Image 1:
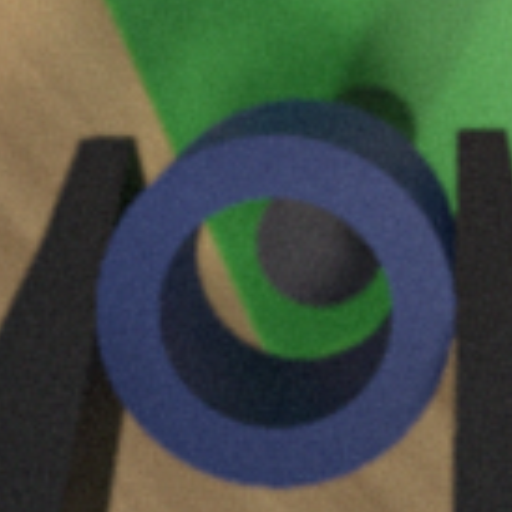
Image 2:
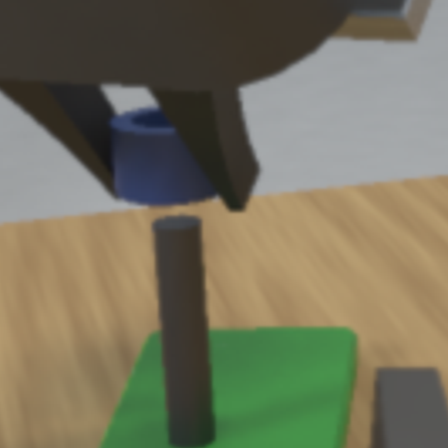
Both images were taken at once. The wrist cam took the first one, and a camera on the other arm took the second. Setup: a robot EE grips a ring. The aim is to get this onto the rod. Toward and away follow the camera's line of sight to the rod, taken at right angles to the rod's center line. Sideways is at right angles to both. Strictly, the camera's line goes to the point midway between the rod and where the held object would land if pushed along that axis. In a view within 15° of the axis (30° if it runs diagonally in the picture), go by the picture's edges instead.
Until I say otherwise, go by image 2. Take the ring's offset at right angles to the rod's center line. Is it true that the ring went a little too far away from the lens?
Yes

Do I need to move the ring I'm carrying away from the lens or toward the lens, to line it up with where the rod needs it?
I need to move it toward the lens.

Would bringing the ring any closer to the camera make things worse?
No
